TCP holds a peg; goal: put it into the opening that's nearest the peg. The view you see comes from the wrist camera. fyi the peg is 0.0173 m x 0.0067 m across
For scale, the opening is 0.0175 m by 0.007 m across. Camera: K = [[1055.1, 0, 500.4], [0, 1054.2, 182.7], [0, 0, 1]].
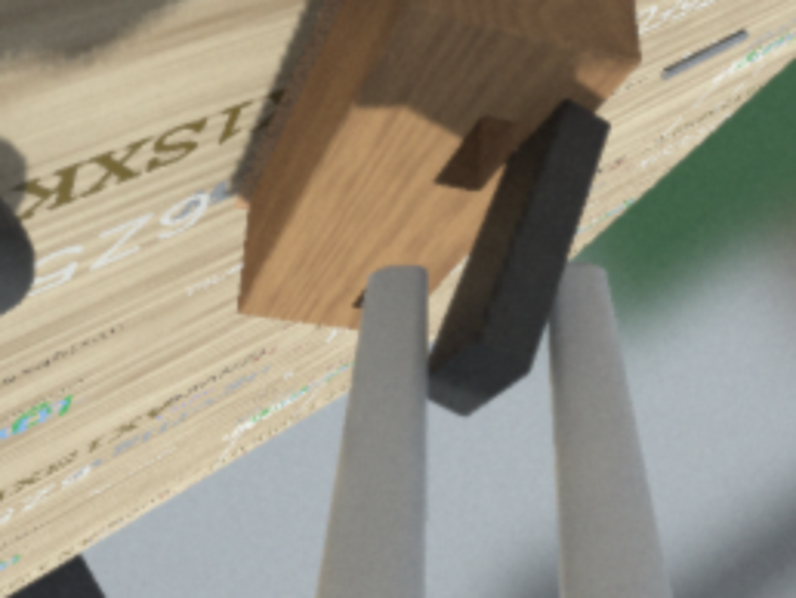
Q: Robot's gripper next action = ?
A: Swing the peg's rear end 18 deg right and 8 deg farther from the camera, pivoting on its leading end. Shift the peg 9 mm left and 4 mm farther from the camera. Then slide it straight in.
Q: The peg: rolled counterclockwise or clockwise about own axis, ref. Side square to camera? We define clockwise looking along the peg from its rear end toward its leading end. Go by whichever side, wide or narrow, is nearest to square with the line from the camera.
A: clockwise
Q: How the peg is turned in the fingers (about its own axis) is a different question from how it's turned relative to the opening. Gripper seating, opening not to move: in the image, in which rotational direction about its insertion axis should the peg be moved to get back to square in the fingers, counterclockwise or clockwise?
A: Counterclockwise
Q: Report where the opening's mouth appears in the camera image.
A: (480, 156)
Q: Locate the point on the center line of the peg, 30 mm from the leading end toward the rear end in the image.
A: (480, 352)
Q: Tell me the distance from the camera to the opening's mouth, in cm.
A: 13.4 cm
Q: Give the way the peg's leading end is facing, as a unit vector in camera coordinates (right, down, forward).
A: [0.30, -0.75, 0.59]
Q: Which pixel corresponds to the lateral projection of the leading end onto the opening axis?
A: (480, 166)
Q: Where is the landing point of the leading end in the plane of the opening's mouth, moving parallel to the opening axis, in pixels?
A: (555, 135)
